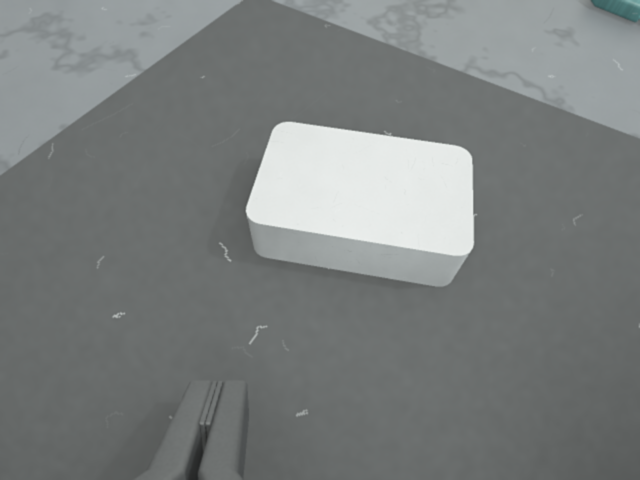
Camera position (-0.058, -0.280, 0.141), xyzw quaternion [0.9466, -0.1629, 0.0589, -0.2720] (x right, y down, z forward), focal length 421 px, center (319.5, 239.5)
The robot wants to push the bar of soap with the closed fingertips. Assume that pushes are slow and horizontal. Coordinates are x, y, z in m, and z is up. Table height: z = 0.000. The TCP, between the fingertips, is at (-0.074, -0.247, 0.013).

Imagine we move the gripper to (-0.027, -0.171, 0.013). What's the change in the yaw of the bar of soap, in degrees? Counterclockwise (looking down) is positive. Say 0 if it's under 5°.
-37

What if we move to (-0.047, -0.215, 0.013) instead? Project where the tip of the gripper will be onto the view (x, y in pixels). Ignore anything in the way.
(277, 278)

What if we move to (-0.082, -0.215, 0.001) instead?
(183, 325)
